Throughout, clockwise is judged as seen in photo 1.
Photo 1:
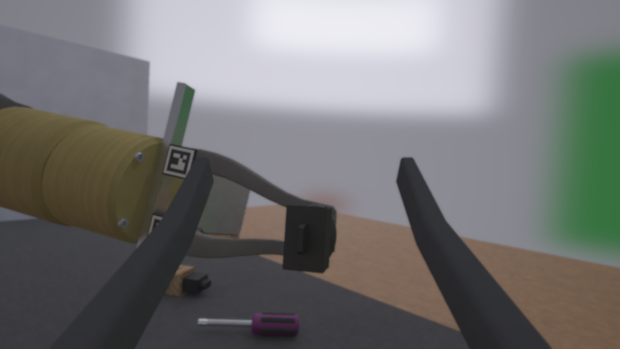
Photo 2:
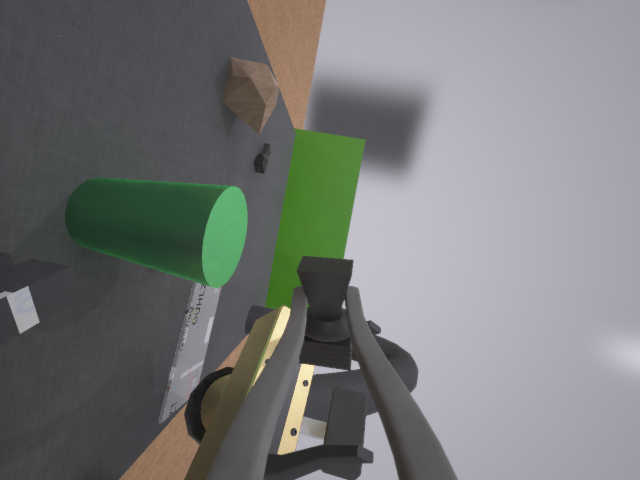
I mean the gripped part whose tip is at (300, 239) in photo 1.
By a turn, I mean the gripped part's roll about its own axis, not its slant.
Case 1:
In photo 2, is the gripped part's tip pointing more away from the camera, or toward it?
away
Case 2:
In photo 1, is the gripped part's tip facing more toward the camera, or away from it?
toward
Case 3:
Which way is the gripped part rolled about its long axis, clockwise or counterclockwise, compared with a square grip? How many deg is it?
10 deg counterclockwise
